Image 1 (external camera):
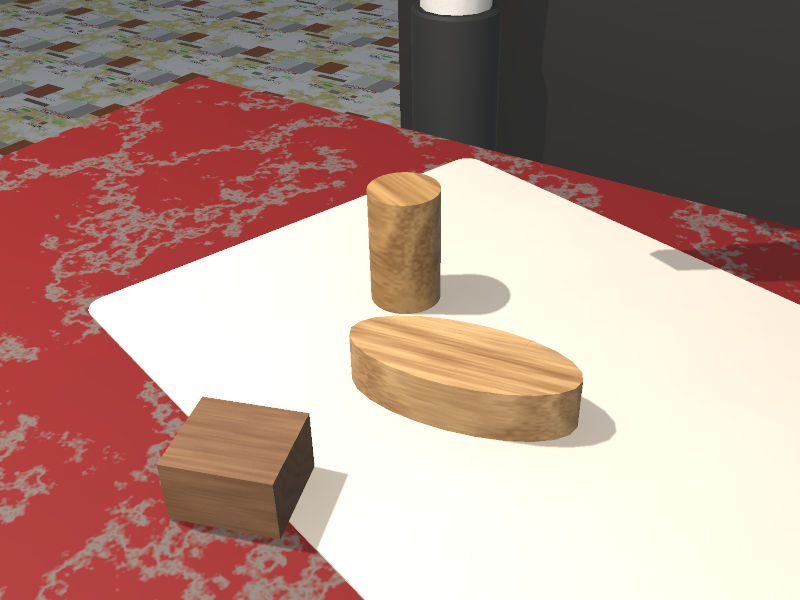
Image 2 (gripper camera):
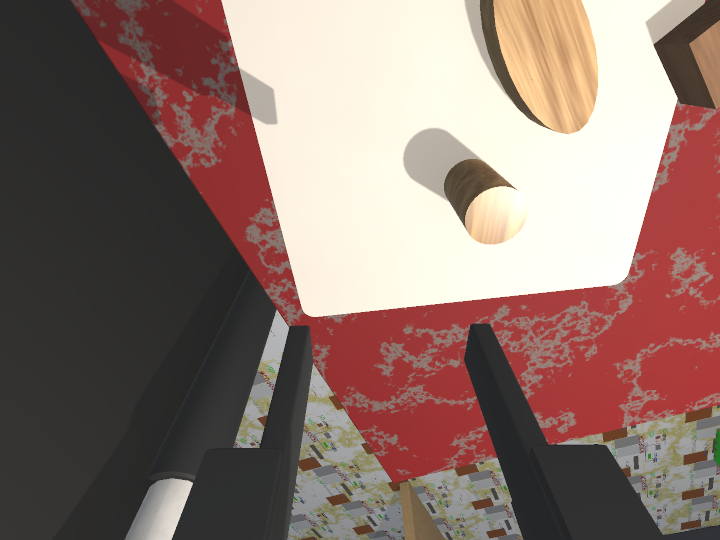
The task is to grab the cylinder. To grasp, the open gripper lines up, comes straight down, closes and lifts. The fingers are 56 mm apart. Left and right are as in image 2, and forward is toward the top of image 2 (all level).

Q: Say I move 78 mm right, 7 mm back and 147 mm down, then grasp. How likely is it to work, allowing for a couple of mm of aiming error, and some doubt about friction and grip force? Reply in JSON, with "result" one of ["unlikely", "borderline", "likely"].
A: {"result": "likely"}

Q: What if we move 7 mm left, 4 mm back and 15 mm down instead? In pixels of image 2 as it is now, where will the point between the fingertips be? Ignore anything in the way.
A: (368, 324)

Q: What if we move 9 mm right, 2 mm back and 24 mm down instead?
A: (406, 305)

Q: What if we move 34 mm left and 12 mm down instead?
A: (298, 320)

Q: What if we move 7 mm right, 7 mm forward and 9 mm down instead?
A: (405, 310)
